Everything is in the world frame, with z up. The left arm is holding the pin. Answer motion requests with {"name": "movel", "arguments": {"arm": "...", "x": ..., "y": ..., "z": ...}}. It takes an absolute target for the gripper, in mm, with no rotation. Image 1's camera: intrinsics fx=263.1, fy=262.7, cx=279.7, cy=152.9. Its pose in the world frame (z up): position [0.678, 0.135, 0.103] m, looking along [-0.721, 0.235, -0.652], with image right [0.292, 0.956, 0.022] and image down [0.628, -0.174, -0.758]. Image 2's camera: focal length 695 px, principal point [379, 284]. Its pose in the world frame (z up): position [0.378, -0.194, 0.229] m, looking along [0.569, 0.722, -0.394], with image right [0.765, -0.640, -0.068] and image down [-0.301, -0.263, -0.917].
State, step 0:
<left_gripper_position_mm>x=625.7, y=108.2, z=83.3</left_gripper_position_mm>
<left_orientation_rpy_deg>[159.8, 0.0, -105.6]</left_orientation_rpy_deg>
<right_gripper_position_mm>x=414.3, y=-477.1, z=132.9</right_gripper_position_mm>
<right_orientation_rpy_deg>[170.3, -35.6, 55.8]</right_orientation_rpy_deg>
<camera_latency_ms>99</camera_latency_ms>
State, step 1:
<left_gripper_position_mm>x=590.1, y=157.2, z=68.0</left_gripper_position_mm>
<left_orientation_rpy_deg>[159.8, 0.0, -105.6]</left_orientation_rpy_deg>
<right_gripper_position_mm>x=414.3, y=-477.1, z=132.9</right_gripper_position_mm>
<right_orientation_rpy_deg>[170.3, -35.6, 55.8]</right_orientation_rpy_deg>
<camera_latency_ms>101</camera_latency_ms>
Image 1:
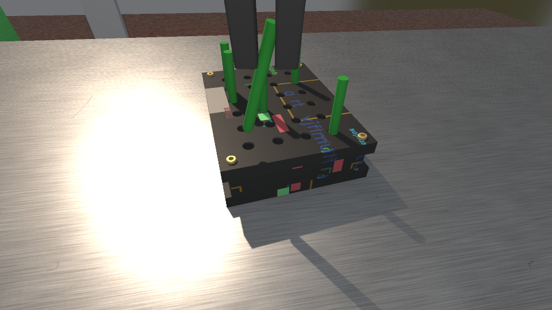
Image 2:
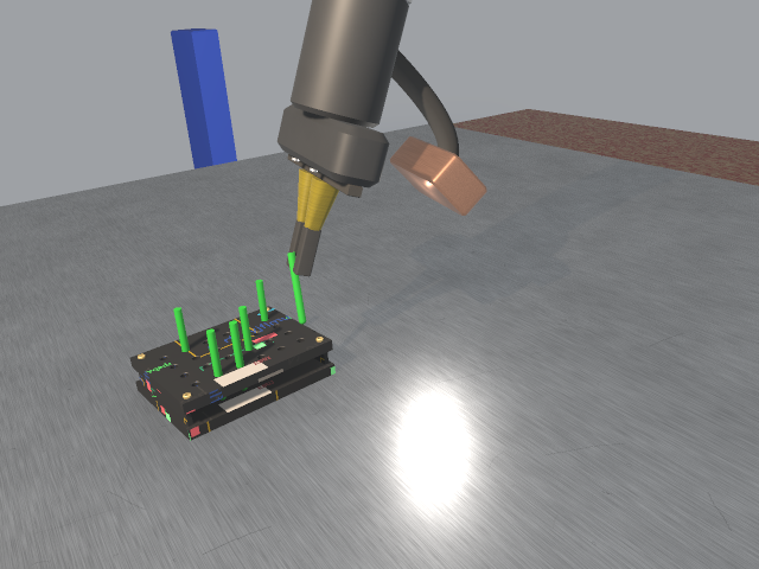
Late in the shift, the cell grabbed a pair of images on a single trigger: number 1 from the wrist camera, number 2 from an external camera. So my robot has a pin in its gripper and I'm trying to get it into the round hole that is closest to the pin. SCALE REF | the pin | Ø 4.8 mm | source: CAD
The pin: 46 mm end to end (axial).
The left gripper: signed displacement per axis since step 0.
x=-35.6, y=49.0, z=-15.3
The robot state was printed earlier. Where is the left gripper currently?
x=590.1, y=157.2, z=68.0
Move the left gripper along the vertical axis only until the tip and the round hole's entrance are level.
{"name": "movel", "arguments": {"arm": "left", "x": 590.1, "y": 157.2, "z": 57.5}}
